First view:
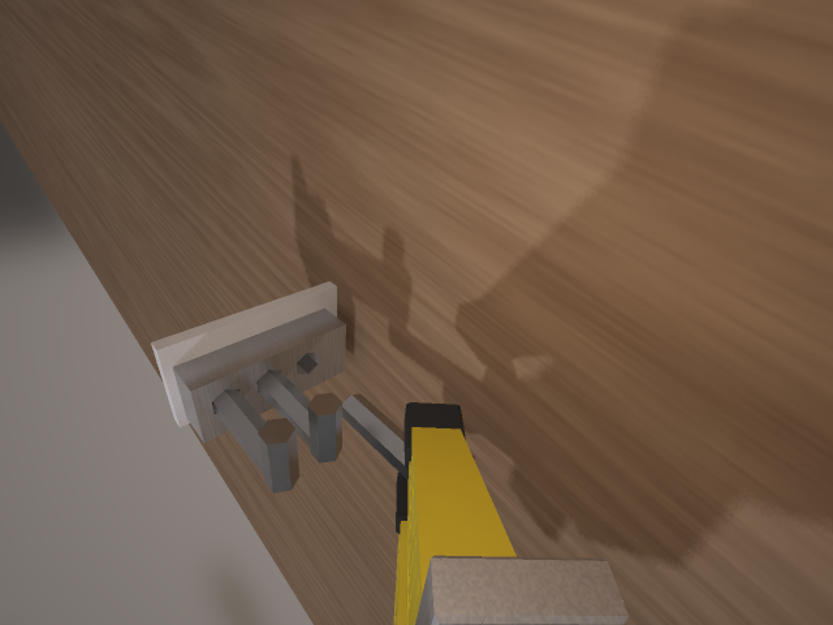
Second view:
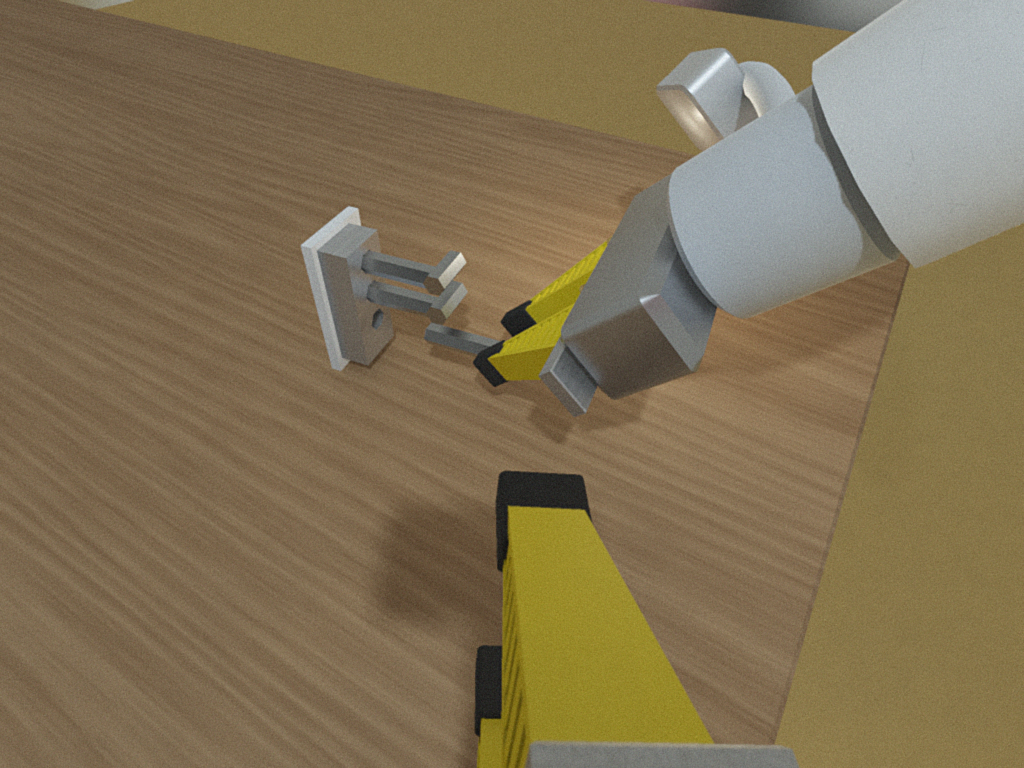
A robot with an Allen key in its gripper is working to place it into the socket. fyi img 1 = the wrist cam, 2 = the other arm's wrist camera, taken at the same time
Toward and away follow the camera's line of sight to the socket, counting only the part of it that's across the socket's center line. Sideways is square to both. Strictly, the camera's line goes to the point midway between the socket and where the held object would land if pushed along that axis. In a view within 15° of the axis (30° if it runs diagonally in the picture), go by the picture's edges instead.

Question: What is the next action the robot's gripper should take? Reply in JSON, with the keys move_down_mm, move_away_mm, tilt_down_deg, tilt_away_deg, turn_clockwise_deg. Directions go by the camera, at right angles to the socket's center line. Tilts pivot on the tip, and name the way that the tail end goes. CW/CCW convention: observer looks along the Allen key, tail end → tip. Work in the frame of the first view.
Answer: {"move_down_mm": -0.3, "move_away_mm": 0.1, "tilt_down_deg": 0, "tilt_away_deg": 0, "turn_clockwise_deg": 0}
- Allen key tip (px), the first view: (349, 403)
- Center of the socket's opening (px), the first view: (307, 363)
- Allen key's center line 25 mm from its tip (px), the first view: (399, 449)
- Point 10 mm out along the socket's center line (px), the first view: (323, 377)
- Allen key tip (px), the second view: (428, 332)
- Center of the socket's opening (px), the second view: (377, 319)
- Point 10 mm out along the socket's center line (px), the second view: (396, 324)
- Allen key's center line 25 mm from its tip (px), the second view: (479, 346)
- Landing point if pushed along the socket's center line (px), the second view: (377, 318)
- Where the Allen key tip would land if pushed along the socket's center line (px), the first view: (306, 364)

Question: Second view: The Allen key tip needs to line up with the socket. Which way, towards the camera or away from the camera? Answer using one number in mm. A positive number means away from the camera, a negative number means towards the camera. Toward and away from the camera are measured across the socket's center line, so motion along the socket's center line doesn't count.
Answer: 0.3
